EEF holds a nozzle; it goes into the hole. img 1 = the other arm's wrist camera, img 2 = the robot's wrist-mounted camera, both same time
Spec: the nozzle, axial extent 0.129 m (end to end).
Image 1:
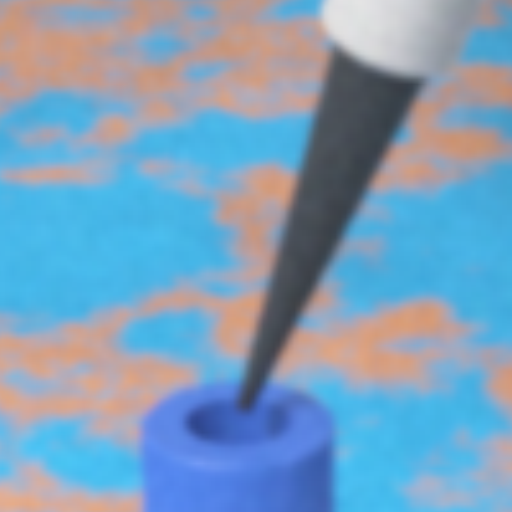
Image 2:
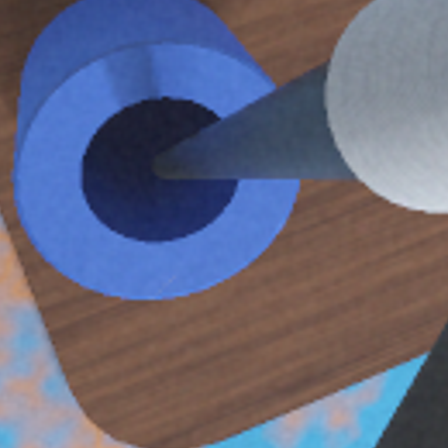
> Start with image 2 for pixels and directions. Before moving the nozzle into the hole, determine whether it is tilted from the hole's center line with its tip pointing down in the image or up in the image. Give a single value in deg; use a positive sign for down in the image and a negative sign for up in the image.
13
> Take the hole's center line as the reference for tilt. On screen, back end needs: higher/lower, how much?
Lower, 13°
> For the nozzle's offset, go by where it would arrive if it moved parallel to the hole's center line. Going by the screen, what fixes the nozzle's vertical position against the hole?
Bring it lower
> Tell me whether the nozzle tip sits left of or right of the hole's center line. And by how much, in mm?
0 mm
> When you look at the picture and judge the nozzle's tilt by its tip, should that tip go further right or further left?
The tip should go further right.
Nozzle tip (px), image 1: [243, 407]
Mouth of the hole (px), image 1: [237, 421]
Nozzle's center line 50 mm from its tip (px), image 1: [386, 45]
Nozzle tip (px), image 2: [166, 165]
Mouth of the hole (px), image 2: [162, 169]
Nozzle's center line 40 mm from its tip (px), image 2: [366, 113]
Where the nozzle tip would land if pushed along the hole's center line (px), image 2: [165, 161]
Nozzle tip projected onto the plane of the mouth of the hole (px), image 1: [244, 421]
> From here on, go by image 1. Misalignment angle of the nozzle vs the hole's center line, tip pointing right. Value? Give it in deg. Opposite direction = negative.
-18
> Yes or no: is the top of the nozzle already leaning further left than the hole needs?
no
